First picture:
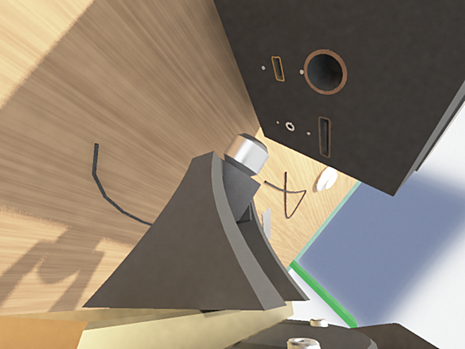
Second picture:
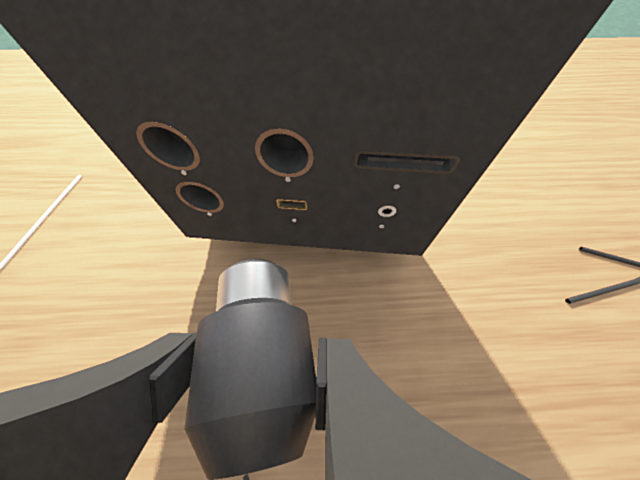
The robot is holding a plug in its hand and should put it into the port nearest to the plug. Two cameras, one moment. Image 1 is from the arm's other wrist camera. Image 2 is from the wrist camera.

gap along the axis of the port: 45.8 mm
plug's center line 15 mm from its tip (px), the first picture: [235, 171]
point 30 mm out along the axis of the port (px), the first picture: [279, 116]
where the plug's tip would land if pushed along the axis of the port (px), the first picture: [323, 73]
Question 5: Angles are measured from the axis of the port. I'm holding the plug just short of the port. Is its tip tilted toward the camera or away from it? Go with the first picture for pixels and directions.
Toward the camera.
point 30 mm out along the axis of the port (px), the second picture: [267, 222]
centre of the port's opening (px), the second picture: [284, 155]
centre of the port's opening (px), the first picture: [323, 73]
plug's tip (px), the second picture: [255, 271]
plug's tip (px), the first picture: [254, 141]
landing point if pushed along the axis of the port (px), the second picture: [284, 155]
